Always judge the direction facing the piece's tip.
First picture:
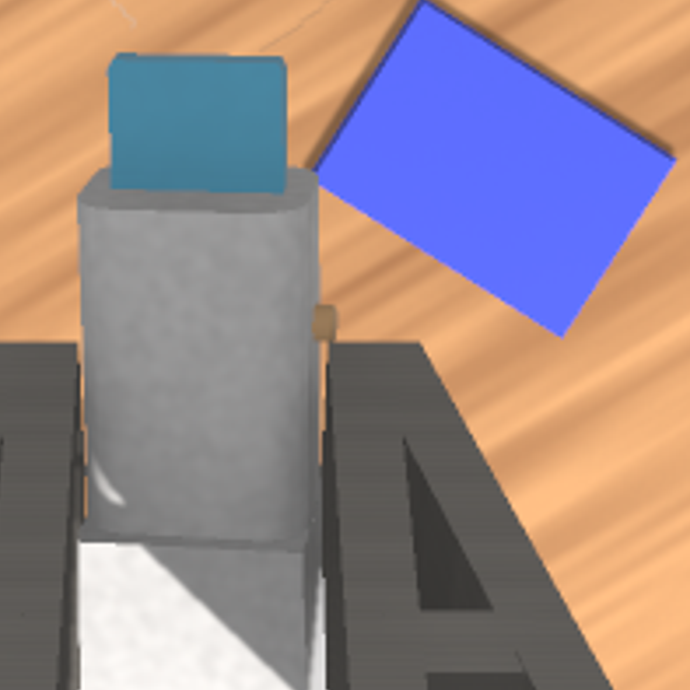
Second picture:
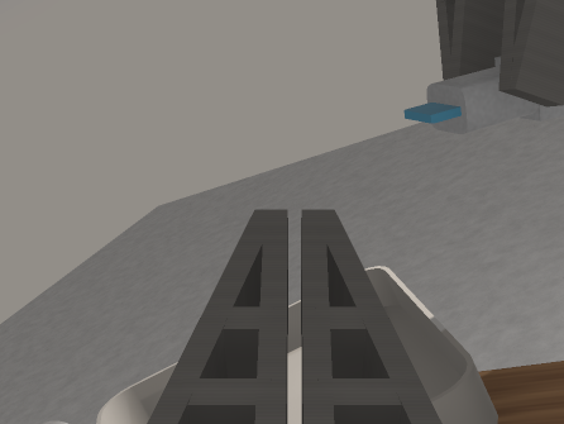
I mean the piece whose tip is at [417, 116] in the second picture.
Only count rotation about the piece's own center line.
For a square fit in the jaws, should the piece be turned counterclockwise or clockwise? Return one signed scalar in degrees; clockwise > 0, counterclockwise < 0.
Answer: -9

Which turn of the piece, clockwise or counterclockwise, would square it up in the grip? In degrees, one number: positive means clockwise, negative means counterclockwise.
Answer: -9
